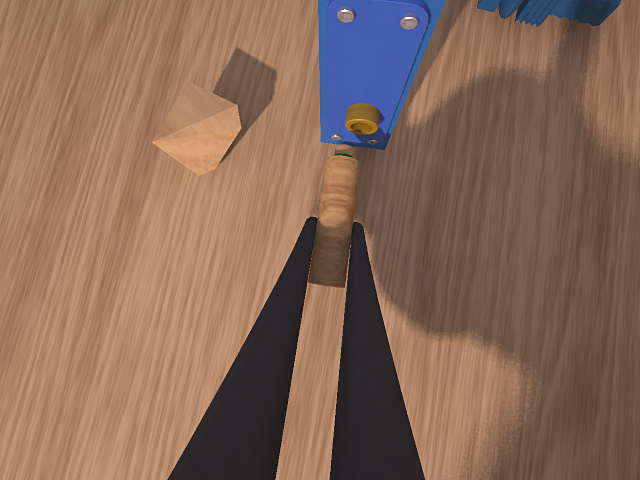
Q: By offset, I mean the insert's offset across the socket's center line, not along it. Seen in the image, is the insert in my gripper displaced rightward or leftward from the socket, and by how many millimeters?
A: Leftward, 5.7 mm

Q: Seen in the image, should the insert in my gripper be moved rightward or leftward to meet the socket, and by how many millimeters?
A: Rightward, 5.7 mm

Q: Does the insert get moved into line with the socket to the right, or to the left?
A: right
